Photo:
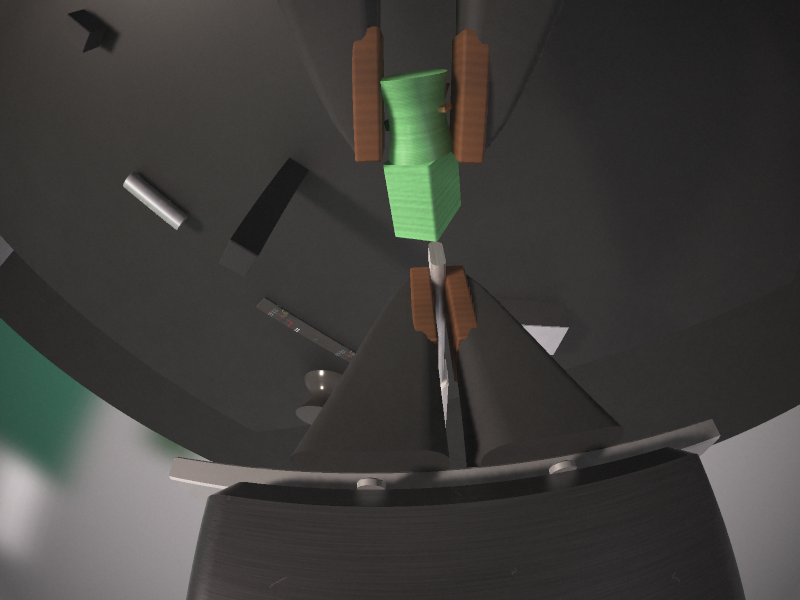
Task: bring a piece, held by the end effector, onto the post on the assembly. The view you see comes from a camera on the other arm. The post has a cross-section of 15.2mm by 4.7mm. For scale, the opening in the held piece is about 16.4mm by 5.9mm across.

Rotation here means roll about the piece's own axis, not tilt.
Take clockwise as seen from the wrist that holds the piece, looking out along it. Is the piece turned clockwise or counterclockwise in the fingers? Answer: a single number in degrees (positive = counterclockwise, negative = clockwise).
-25

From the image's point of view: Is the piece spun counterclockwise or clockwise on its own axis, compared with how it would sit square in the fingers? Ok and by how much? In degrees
clockwise, 25 degrees

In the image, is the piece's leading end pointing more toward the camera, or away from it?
away
